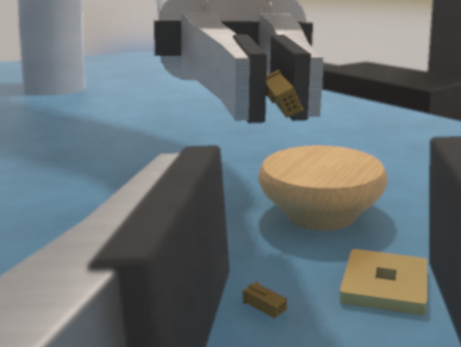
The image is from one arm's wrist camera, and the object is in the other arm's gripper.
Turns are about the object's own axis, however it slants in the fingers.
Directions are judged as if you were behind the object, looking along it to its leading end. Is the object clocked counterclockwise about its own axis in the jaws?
No
